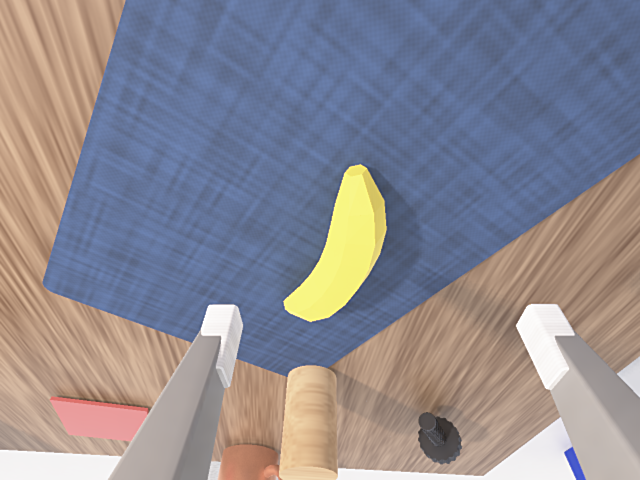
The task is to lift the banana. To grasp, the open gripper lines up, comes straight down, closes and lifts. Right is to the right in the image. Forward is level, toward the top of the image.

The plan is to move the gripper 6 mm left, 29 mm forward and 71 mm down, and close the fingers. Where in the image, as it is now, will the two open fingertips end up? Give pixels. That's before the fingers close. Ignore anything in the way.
(248, 145) and (466, 142)

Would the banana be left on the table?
Yes

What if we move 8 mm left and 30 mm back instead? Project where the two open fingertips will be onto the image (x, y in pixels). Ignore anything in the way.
(231, 360) and (472, 361)

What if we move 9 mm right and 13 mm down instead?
(270, 288) and (531, 287)

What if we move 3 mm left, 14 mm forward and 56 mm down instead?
(253, 191) and (473, 189)

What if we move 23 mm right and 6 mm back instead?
(306, 327) and (578, 327)

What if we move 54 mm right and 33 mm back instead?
(385, 367) and (626, 367)

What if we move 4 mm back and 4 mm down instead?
(244, 314) and (512, 313)

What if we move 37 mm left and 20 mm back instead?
(152, 346) and (402, 346)
